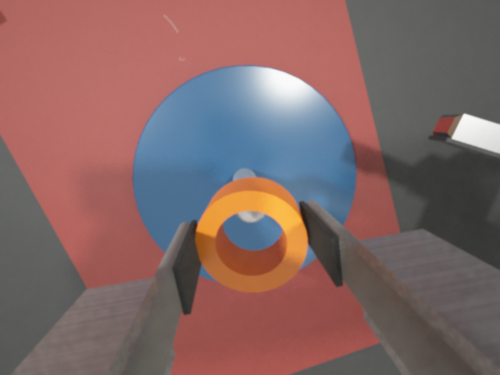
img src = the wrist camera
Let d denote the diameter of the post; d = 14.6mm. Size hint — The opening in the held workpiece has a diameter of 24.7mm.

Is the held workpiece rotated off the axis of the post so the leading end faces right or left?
Right
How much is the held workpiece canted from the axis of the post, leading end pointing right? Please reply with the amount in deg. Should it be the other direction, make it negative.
+7
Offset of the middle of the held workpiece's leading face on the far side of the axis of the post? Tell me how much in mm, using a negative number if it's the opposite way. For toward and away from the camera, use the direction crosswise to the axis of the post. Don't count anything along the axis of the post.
+4.1
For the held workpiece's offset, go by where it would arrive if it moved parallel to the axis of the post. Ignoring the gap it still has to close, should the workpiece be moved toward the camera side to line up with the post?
Yes
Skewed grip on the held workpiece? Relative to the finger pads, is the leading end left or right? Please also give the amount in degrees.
Right, 7°
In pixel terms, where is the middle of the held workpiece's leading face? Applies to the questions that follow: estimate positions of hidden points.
(253, 223)
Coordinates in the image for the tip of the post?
(251, 207)
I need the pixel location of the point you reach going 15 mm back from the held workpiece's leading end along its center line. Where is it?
(251, 240)
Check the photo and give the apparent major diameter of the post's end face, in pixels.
29 px
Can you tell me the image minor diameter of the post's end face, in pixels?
28 px
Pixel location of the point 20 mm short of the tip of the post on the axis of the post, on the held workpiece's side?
(255, 223)
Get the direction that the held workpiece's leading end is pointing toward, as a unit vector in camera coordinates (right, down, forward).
[0.05, -0.28, 0.96]
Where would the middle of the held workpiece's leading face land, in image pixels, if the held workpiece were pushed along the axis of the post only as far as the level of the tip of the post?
(251, 216)
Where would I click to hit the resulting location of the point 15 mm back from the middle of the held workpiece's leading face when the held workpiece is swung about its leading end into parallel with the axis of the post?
(256, 237)
